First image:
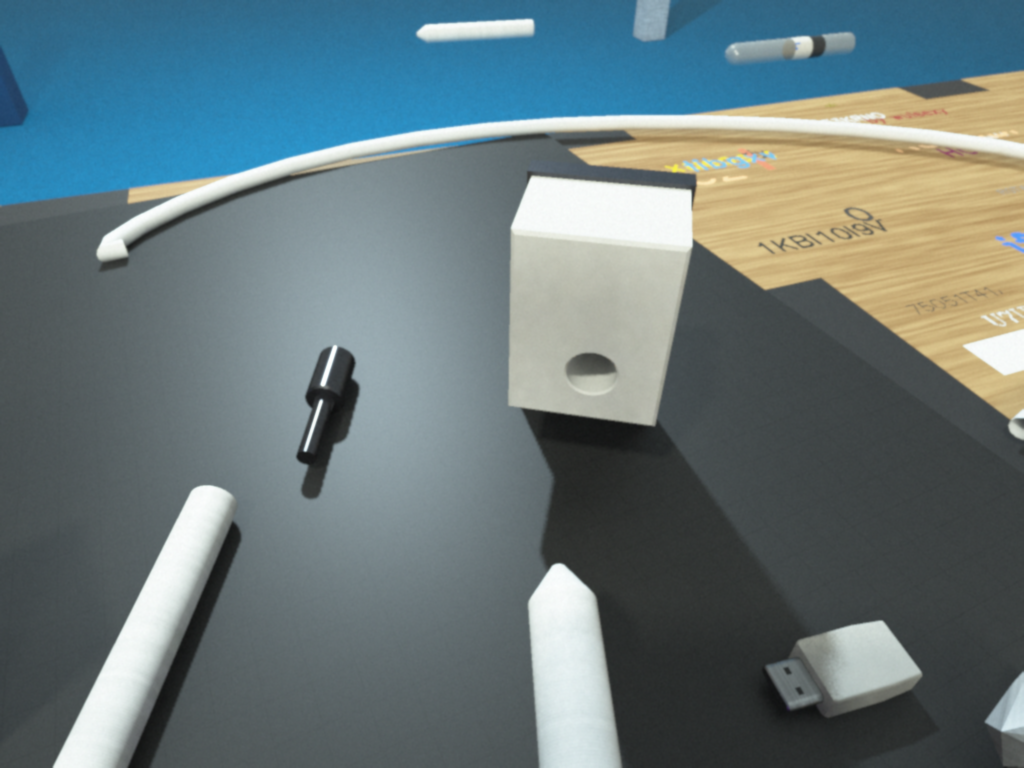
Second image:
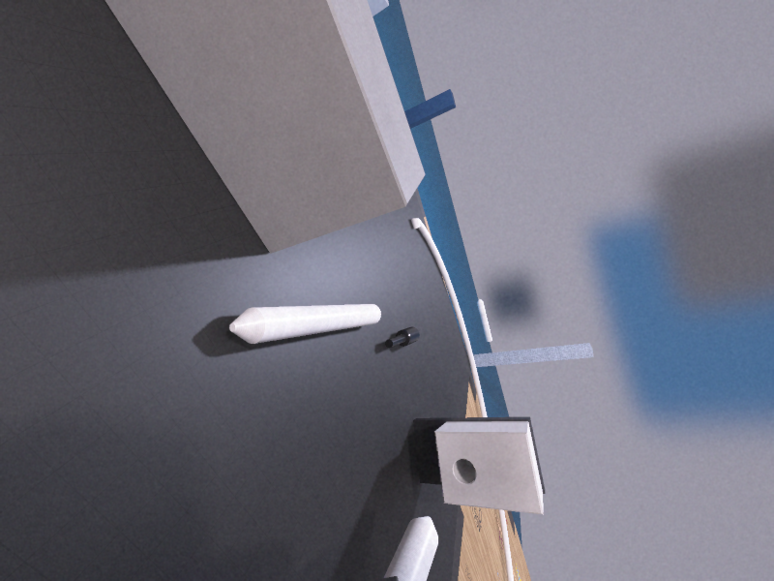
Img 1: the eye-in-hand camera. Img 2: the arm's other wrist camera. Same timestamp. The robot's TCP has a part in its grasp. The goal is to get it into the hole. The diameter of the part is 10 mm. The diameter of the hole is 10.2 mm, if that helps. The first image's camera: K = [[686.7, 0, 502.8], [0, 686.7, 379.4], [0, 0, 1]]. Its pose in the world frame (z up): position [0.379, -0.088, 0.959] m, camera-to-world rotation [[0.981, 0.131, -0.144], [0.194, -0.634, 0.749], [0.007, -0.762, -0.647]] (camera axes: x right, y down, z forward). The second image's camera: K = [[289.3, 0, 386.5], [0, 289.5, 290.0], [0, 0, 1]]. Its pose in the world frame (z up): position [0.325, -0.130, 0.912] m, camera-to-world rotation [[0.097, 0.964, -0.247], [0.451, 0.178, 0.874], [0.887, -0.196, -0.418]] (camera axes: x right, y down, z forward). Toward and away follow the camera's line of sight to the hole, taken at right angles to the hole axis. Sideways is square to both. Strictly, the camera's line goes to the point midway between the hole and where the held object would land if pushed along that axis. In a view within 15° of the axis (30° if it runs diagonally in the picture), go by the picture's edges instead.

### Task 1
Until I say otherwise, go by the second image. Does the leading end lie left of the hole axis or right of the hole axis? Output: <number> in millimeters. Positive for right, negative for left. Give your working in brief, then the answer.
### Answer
Leading end at [428, 519], hole at [464, 471]
Gap along the axis ≈ 44.8 mm
Pushed straight in, it lands at [459, 470]
Its miss has a component of 4.4 px left
Scale that way ≈ 2.49 px/mm
Offset = 4.4 / 2.49 = 1.8 mm
So: -1.8
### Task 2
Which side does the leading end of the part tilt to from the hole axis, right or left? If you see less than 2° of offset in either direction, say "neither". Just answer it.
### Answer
Left
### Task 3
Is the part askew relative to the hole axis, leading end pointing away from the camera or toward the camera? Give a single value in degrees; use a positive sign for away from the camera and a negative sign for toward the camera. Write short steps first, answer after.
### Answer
Leading end at [428, 519]
10 mm back along its center line: [418, 545]
If it were straight, that would be at [417, 536]
The difference has a component of 5.9 px away from the camera
At about 3.16 px/mm, that's 5.9 / 3.16 = 1.9 mm
Its tail end leans asin(1.9 / 10) = 11° that way, so its leading end points toward the camera
So: -11
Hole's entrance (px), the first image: [591, 374]
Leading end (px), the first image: [558, 568]
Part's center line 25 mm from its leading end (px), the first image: [577, 740]
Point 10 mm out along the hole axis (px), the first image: [586, 407]
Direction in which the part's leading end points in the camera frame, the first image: [-0.03, -0.66, 0.75]
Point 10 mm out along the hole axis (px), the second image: [459, 480]
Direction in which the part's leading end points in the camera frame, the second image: [0.43, -0.05, 0.90]
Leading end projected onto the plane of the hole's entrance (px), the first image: [588, 381]
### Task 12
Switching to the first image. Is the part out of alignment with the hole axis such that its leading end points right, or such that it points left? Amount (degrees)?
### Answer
Left, 13°
